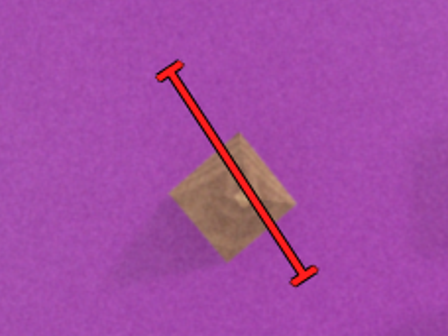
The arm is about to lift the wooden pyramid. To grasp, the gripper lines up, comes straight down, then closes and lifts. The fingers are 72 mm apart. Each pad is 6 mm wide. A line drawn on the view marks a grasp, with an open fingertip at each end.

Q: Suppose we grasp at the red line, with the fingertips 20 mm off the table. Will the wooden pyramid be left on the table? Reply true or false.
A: false
